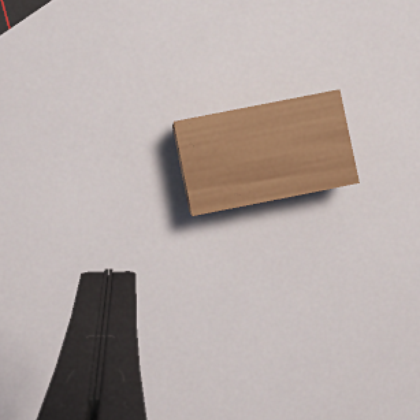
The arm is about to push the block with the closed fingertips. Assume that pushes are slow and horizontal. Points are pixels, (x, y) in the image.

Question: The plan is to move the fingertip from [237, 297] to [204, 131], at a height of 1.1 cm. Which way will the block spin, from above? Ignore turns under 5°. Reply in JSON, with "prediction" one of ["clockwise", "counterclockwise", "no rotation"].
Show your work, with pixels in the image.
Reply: In the image, it goes mostly up.
The center of mass is at [261, 153].
The push's line passes left of the center of mass.
Pushing up, left of the center of mass, turns it clockwise.
Answer: {"prediction": "clockwise"}
